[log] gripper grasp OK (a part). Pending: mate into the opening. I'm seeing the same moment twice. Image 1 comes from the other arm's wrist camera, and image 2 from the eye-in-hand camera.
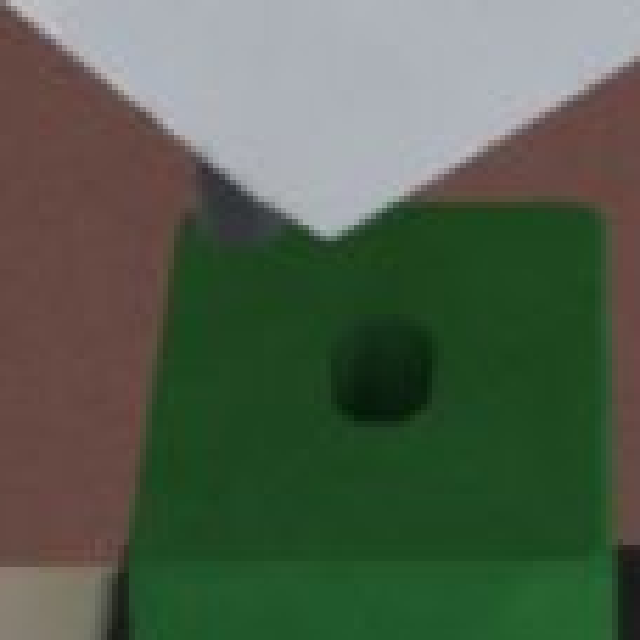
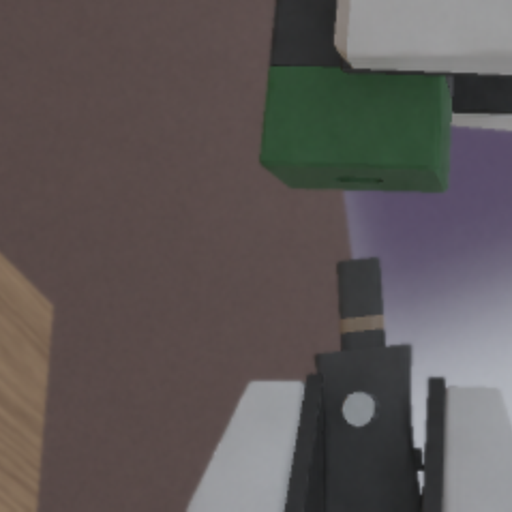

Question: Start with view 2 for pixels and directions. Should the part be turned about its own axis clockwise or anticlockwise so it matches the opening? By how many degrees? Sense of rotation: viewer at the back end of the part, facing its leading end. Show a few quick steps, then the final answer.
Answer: Across its leading end, its midline runs from (336, 262) to (380, 258)
Matched to the opening, that would run from (336, 262) to (379, 257)
So it's rolled about 2° clockwise
Answer: anticlockwise, 2°

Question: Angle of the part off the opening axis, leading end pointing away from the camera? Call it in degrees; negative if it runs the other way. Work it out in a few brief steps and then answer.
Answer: If it were straight, the part would be seen about 85° from end-on
It's seen about 83° from end-on
Its back end leans 85 - 83 = 2° nearer to the camera, so its leading end points further from the camera
Answer: +2

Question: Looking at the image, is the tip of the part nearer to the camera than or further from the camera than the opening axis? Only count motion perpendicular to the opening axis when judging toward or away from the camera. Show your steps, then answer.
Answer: View 2: leading end at (358, 260), opening at (358, 179)
View 1: leading end at (246, 199), opening at (382, 369)
Let g be the gap along the axis, d the offset away from view 2's camera, and s the offset to the right in view 2
s ≈ 0.6 mm
In view 2 it looks 7.8 mm out along the axis: 0.99 g + 0.14 d = 7.8
In view 1 it looks -4.3 mm across the axis (right is positive): -0.98 d - 0.21 s = -4.3
Solving: g = 7.3 mm, d = 4.3 mm
Answer: further

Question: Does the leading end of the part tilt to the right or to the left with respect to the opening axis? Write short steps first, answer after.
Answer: Leading end at (358, 260)
20 mm back along its center line: (371, 482)
If it were straight, that would be at (342, 483)
The difference has a component of 28.5 px to the right
At about 10.74 px/mm, that's 28.5 / 10.74 = 2.7 mm
Its back end leans asin(2.7 / 20) = 8° that way, so its leading end points to the left
Answer: left

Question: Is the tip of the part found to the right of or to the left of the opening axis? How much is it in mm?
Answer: right, 0.6 mm

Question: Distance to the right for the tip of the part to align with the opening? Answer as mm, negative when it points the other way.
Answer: -0.6

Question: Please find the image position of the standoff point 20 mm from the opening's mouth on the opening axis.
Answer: (342, 399)

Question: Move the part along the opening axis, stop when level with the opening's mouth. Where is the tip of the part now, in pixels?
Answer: (363, 186)

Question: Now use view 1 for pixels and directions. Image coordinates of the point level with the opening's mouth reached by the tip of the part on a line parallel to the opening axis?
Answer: (254, 368)
